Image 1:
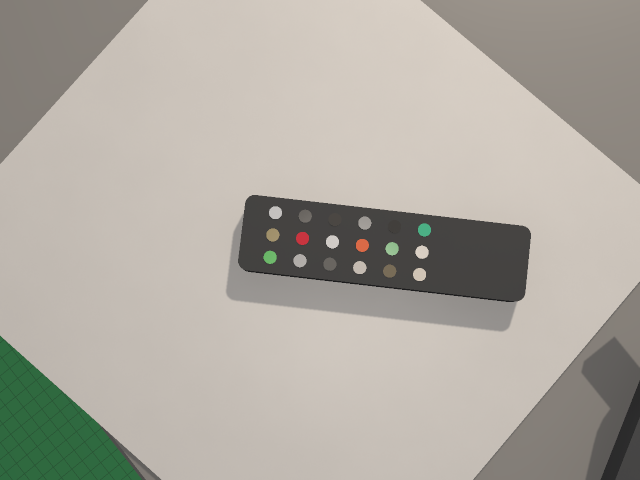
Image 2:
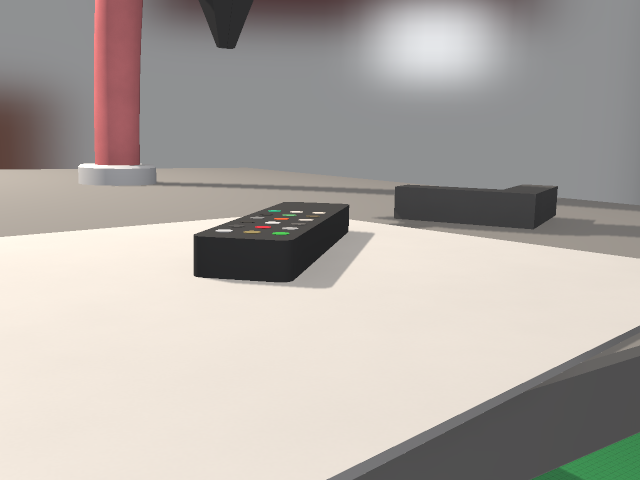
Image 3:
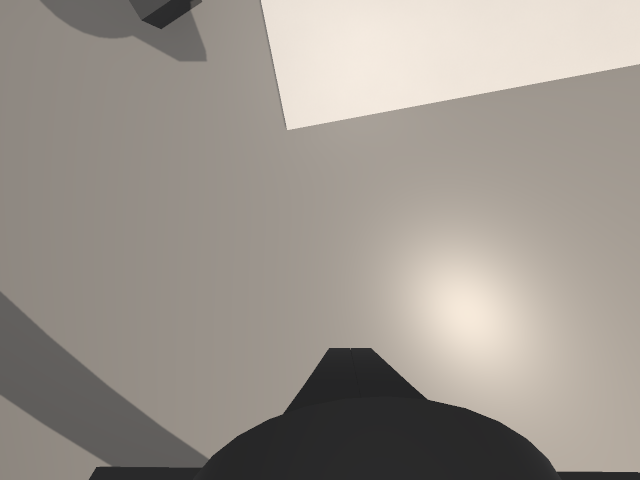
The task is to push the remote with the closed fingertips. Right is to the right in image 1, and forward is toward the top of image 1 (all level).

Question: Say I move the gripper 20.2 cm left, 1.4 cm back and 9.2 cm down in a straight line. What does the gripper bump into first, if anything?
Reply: Nothing
